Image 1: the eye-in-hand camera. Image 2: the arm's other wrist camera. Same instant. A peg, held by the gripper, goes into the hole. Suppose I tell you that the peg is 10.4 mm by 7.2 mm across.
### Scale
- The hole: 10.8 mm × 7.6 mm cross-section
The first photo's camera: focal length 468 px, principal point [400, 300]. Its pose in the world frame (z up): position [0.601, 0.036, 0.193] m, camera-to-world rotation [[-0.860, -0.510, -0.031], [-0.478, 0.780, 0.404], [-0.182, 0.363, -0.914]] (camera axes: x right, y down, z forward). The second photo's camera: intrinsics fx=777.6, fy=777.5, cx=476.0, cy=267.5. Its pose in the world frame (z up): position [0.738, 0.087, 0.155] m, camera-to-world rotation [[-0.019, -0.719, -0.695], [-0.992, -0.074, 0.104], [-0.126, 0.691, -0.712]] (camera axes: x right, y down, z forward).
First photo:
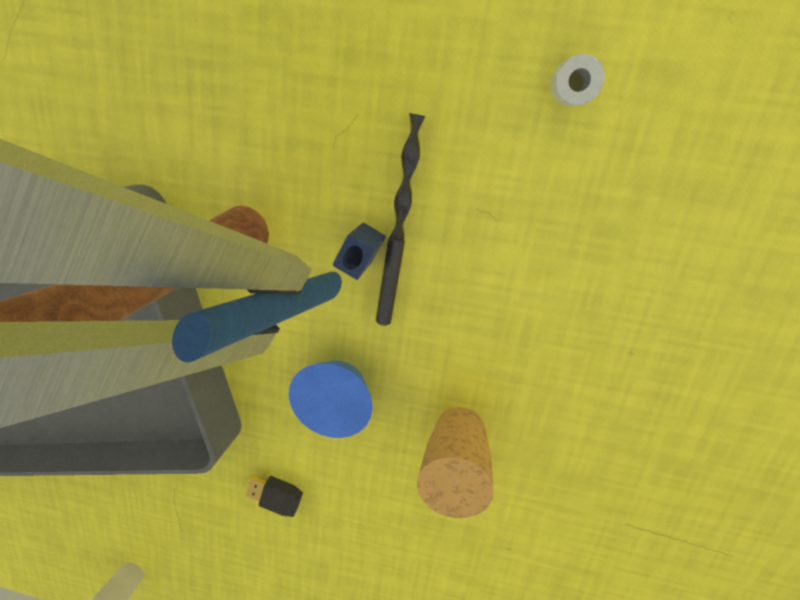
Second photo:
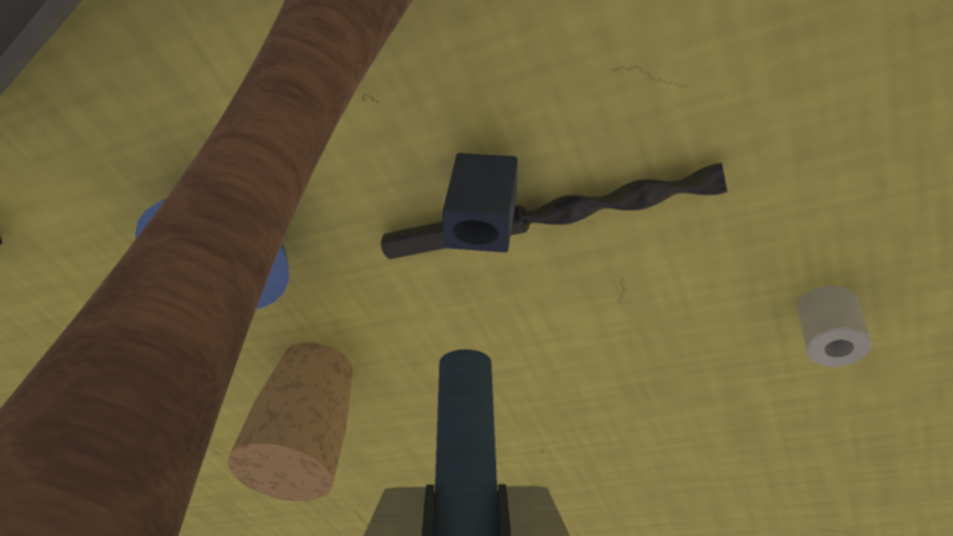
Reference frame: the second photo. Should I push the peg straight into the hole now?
Not yet. Swing the peg's rear end 7° left and 10° away from the camera, pivoting on its tip. Shift the peg 3 mm left and 1 mm towards the camera. Then slide it straight in.
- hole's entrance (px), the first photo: [352, 257]
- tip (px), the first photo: [329, 286]
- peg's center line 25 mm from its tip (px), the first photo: [294, 299]
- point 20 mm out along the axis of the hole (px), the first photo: [337, 273]
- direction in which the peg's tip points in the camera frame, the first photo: [0.24, -0.17, 0.96]
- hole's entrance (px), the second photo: [475, 232]
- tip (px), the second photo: [465, 362]
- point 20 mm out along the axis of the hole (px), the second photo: [463, 294]
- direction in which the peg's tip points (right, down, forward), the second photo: [-0.02, -0.58, 0.81]
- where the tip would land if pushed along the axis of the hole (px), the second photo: [487, 239]
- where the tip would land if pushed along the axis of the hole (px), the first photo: [359, 254]

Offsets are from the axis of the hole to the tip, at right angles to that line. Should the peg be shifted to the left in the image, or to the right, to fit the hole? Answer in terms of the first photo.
It should be shifted to the left.

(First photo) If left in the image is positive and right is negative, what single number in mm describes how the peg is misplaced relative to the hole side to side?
-3 mm

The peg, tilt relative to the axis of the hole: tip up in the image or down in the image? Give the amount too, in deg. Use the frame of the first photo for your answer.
11° down

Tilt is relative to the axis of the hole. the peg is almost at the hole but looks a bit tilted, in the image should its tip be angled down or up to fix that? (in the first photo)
its tip should be angled up.
